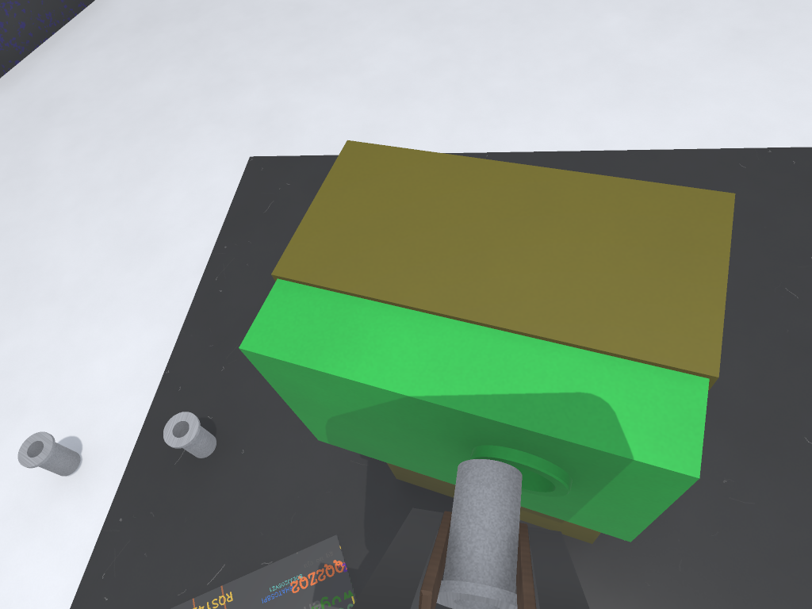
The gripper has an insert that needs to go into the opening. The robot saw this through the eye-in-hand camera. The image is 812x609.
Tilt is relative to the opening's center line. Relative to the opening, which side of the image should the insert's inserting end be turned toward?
Right
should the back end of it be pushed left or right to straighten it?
left
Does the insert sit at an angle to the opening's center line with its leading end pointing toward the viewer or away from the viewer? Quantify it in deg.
Away, 7°
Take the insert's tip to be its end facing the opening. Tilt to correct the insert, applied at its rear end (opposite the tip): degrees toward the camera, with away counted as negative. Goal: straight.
-7°
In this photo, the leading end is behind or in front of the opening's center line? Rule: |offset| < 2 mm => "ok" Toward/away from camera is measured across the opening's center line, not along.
In front
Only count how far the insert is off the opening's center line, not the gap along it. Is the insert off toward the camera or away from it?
toward
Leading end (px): [489, 472]
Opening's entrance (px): [518, 477]
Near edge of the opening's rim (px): [521, 467]
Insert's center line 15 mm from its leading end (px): [483, 542]
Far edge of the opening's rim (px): [515, 486]
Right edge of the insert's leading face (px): [521, 477]
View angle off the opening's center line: 75°
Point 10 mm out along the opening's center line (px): [506, 521]
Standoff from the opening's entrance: 1.6 mm
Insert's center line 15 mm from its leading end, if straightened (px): [470, 541]
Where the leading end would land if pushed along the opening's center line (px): [491, 465]
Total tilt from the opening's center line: 12°
